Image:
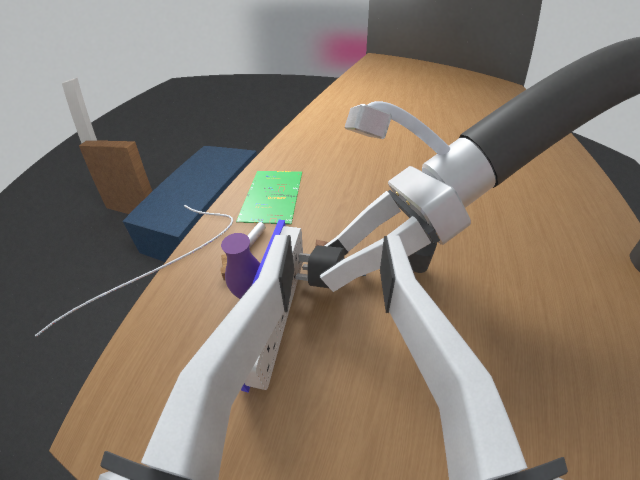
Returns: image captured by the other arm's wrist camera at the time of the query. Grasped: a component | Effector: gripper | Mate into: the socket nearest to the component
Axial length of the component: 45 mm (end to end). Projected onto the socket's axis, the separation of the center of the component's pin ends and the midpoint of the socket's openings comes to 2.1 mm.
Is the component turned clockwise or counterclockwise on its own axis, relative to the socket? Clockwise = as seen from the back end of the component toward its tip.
Clockwise

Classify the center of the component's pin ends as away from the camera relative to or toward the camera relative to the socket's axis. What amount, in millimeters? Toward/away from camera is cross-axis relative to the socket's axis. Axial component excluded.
Hard to tell from this view: probably between 5 mm toward and 17 mm away. I'd look again from closer, or from another side.

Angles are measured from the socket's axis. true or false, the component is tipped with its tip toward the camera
false

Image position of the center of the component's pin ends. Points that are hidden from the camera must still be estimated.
(299, 263)

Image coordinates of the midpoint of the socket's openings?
(296, 262)

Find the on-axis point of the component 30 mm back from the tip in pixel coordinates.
(326, 266)

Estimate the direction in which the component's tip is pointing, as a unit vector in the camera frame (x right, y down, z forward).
[-0.97, -0.10, 0.22]

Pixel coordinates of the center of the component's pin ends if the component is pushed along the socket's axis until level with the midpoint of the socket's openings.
(297, 263)

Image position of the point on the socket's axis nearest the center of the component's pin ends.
(298, 262)
